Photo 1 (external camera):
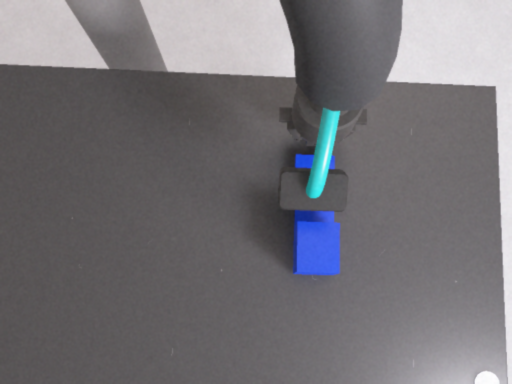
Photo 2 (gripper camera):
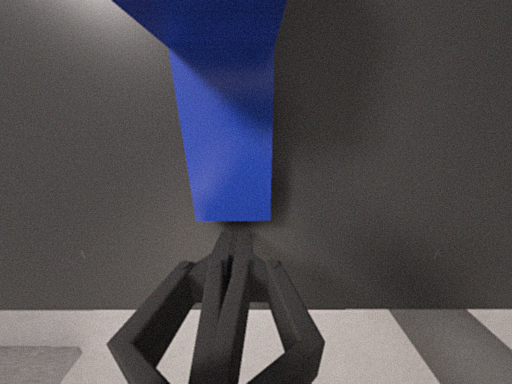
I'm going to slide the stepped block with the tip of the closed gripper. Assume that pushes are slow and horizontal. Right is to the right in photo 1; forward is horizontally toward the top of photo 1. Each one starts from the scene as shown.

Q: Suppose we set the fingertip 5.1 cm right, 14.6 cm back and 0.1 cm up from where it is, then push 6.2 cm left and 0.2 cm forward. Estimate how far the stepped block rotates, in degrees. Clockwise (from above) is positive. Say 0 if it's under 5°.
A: 43

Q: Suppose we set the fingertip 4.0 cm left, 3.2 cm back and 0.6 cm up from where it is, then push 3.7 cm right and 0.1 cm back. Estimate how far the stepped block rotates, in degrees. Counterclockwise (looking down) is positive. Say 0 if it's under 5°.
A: -18

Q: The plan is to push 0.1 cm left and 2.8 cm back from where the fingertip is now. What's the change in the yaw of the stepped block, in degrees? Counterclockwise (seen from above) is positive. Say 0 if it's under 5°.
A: 0
